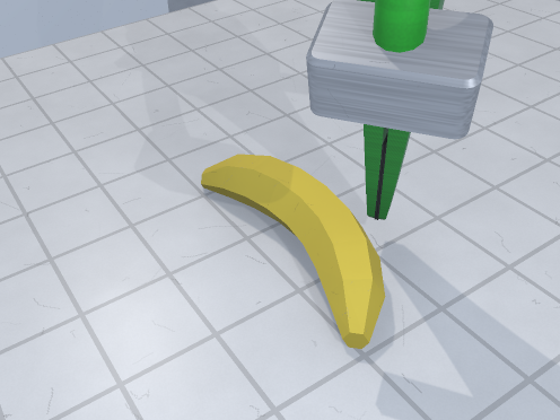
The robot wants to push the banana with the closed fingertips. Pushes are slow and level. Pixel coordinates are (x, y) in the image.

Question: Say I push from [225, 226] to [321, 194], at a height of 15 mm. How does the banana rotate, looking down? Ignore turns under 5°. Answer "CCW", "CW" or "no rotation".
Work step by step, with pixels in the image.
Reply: In the image, it goes mostly right.
The center of mass is at [302, 219].
The push's line passes above the center of mass.
Pushing right, above the center of mass, turns it clockwise.
Answer: CW
